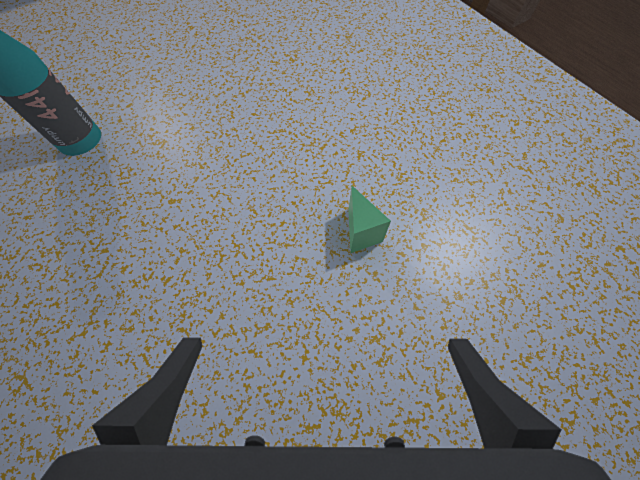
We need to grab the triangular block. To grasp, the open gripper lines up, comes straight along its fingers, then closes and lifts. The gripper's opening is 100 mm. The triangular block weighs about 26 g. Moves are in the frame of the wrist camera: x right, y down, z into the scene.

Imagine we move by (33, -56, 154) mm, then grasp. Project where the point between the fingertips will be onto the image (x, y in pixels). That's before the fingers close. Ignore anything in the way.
(359, 223)

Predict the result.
It's held firmly, and lifts cleanly.

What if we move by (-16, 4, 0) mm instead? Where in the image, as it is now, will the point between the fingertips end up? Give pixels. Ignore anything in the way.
(285, 351)

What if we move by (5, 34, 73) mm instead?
(330, 359)

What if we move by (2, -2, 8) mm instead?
(329, 332)

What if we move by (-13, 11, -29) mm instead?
(283, 407)
